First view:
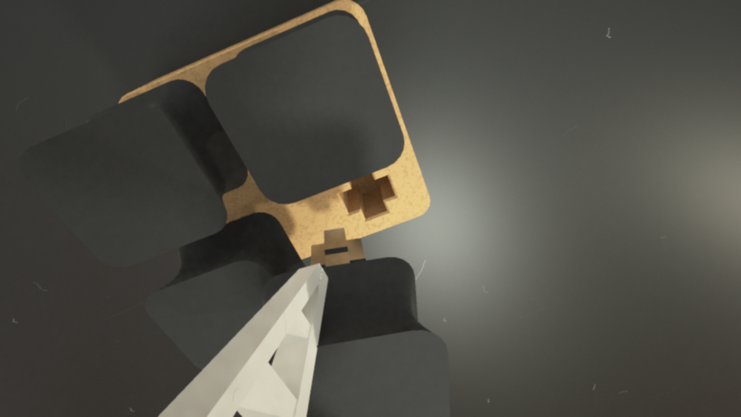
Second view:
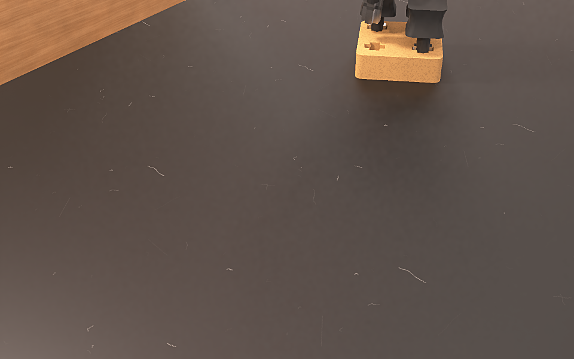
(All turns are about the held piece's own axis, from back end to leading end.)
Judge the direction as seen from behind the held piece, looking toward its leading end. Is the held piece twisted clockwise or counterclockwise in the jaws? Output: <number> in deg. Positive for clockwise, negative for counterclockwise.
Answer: 15.9
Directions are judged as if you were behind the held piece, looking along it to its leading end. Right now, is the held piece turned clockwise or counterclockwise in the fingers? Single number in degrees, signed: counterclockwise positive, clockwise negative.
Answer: -15.9
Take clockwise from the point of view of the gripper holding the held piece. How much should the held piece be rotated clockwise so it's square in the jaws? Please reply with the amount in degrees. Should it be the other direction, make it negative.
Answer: -15.9
